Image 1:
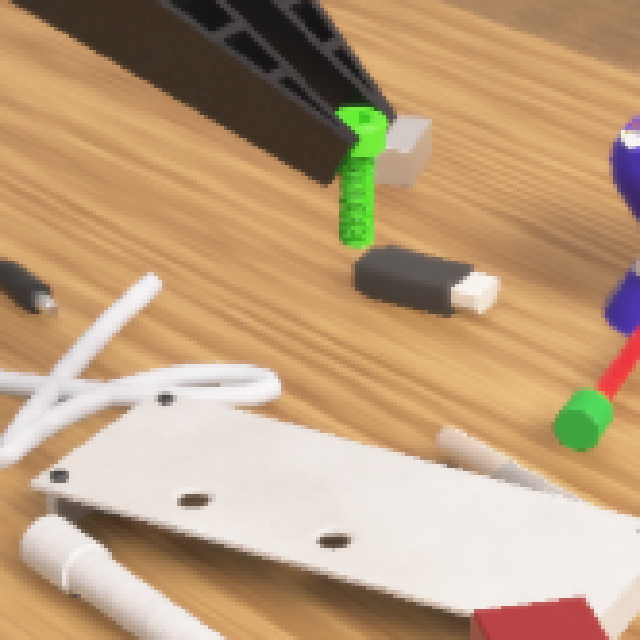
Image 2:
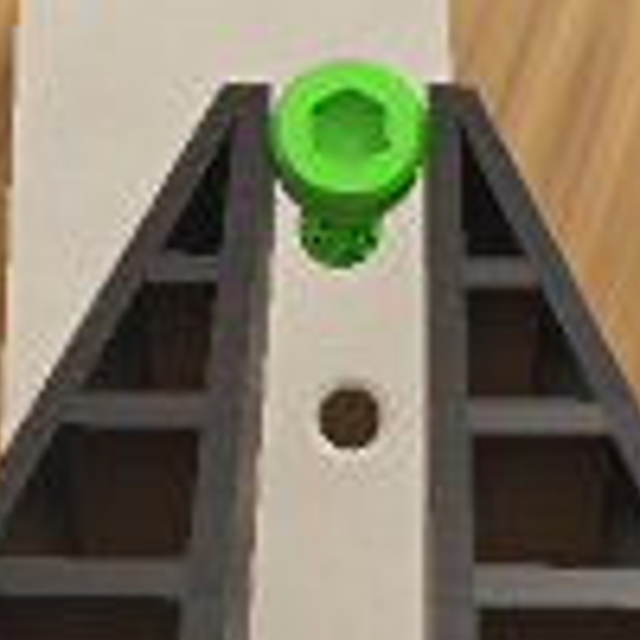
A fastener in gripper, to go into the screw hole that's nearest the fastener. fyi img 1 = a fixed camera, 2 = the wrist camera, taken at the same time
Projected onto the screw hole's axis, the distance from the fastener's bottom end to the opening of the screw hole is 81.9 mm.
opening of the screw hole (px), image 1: (333, 537)
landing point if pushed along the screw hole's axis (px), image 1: (359, 545)

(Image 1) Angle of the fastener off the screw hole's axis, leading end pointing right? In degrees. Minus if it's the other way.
-1

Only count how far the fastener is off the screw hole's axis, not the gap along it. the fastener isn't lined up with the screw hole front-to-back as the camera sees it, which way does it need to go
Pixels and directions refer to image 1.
back, away from the camera

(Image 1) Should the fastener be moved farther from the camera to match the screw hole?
Yes
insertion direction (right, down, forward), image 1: [-0.04, 0.80, 0.59]
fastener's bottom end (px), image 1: (356, 241)
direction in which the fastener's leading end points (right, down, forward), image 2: [-0.01, 0.32, 0.95]
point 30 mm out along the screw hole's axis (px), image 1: (331, 432)
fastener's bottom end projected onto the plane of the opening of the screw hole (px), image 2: (351, 359)

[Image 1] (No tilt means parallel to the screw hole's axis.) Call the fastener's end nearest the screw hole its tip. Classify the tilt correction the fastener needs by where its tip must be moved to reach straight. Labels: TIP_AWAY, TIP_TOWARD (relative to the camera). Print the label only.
TIP_TOWARD

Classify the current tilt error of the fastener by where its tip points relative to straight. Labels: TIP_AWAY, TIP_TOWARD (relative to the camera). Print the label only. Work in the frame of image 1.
TIP_AWAY
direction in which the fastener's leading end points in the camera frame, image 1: [-0.07, 0.76, 0.64]
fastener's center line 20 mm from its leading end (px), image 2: (345, 165)
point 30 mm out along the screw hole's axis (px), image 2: (346, 387)
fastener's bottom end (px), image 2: (340, 229)
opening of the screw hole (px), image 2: (349, 417)

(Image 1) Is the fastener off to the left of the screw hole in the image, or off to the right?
It's off to the right.
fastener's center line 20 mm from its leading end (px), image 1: (357, 159)
